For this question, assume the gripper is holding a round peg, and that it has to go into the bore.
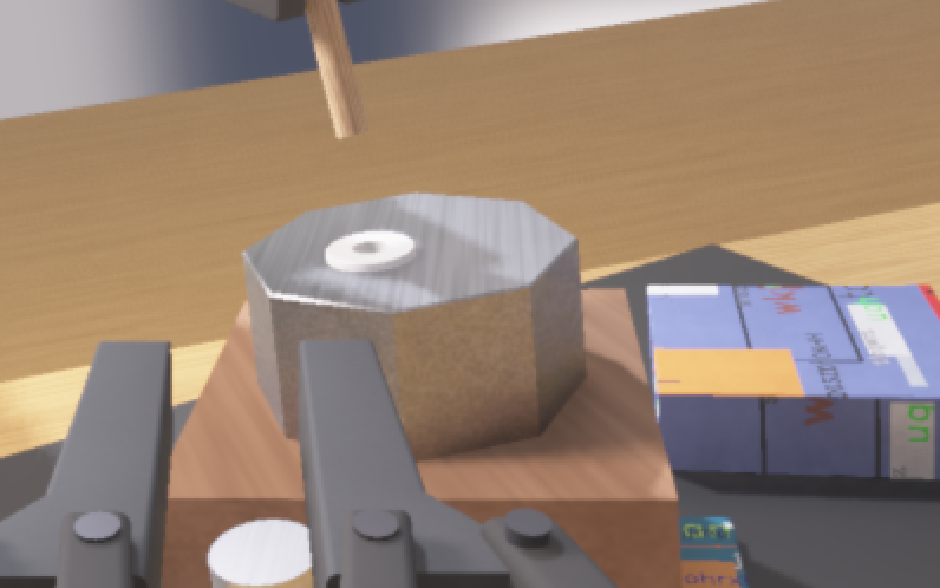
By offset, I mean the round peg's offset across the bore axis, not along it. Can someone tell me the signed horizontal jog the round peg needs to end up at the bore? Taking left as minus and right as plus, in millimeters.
+1.6 mm
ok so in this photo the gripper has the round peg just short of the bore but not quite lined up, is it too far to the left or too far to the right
too far to the left
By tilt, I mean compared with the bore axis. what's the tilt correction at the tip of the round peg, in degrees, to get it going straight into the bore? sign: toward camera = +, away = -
-8°
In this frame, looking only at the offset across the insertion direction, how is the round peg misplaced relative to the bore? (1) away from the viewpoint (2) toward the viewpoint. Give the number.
1
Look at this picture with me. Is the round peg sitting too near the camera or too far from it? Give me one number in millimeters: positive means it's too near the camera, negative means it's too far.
-4.0 mm
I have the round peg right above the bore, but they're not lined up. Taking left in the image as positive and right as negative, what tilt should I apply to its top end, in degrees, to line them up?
-8°
